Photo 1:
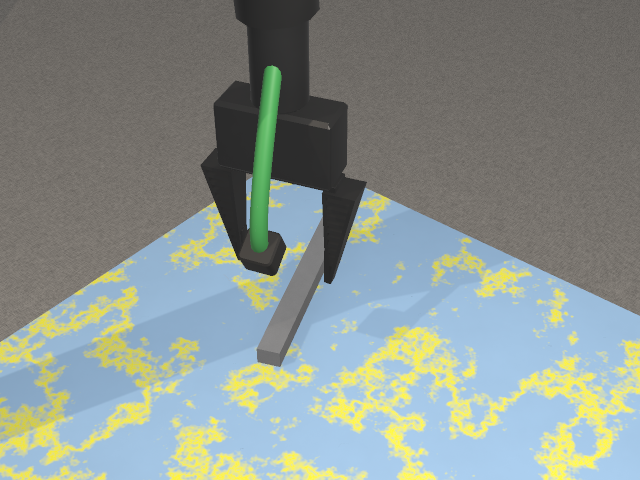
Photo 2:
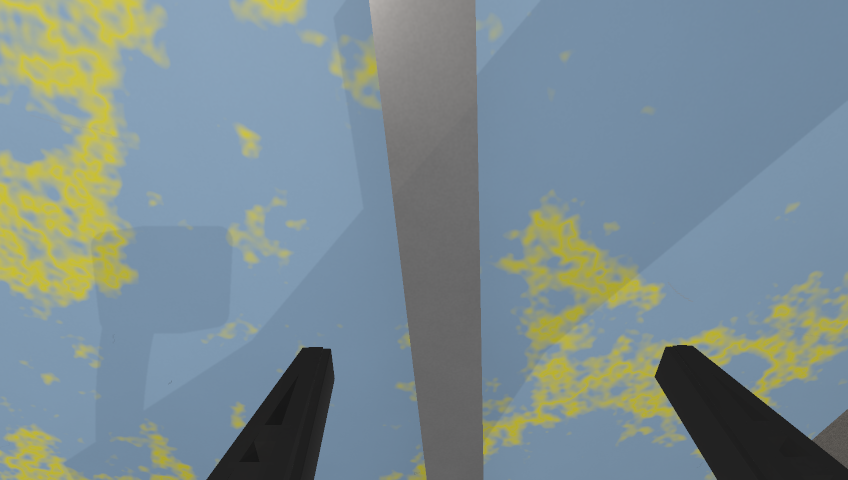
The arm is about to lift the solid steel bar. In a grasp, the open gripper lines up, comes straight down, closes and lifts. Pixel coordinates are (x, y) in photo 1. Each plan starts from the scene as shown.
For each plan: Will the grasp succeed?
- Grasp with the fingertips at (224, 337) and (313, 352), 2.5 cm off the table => No.
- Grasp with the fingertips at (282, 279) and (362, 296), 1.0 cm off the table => Yes.
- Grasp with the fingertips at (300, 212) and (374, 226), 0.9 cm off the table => No.
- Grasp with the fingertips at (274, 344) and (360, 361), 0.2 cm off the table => No.
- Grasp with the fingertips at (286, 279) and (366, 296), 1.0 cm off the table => Yes.
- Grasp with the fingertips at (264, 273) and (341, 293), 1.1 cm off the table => Yes.
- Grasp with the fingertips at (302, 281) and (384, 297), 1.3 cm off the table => No.
